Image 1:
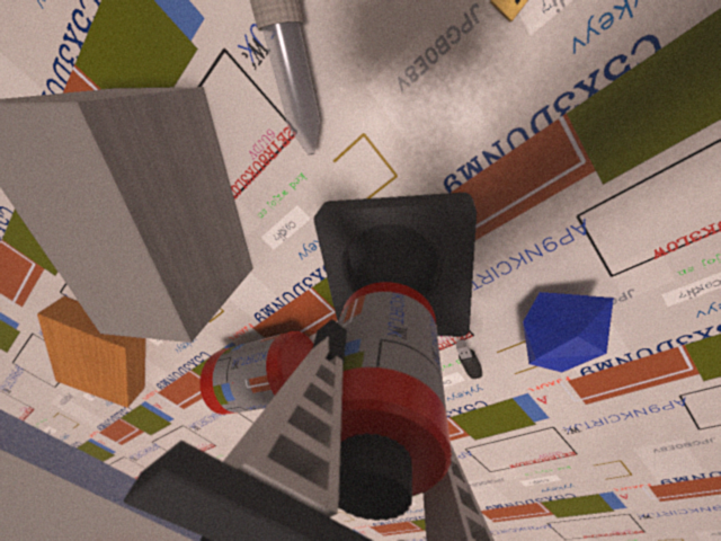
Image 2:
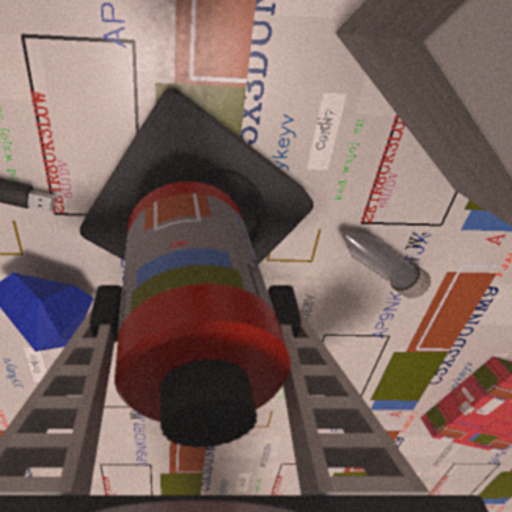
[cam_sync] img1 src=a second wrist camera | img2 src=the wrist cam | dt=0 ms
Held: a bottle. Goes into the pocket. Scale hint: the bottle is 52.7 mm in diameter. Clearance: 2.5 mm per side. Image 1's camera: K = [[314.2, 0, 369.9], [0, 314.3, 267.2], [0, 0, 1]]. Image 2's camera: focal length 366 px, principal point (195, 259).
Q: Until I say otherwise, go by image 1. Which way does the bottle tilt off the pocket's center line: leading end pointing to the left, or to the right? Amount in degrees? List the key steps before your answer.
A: Leading end at (388, 321)
50 mm back along its center line: (380, 391)
If it were straight, that would be at (376, 400)
The difference has a component of 2.7 px to the right
At about 2.34 px/mm, that's 2.7 / 2.34 = 1.2 mm
Its back end leans asin(1.2 / 50) = 1° that way, so its leading end points to the left
So: 1 deg left
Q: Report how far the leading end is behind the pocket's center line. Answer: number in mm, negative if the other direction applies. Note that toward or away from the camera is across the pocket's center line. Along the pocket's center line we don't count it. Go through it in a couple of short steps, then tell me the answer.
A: Image 1: leading end at (388, 321), pocket at (390, 270)
Image 2: leading end at (185, 231), pocket at (209, 222)
Let g be the gap along the axis, d the offset away from image 1's camera, and s the offset to the right in image 1
s ≈ 3.1 mm
In image 1 it looks 28.8 mm out along the axis: 0.56 g + 0.83 d - 0.01 s = 28.8
In image 2 it looks 2.7 mm out along the axis: 0.47 g - 0.74 d + 0.49 s = 2.7
Solving: g = 27.7 mm, d = 16.0 mm
So: 16.0
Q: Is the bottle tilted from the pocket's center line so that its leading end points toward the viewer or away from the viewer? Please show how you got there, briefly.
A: If it were straight, the bottle would be seen about 43° from end-on
It's seen about 36° from end-on
Its back end leans 43 - 36 = 7° toward the viewer, so its leading end points away from the viewer
So: Away
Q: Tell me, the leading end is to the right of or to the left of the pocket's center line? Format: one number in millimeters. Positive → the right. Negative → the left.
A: 3.1
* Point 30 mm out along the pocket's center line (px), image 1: (385, 301)
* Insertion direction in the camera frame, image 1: [0.15, -0.54, 0.83]
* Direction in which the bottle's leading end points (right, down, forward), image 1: [0.11, -0.44, 0.89]
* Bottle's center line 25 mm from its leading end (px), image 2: (190, 266)
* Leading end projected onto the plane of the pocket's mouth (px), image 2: (185, 205)
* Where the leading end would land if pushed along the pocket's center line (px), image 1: (392, 291)
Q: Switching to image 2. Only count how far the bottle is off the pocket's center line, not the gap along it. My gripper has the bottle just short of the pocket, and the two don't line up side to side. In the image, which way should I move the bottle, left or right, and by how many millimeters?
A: Right, 12.2 mm
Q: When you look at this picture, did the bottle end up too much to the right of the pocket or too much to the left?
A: left
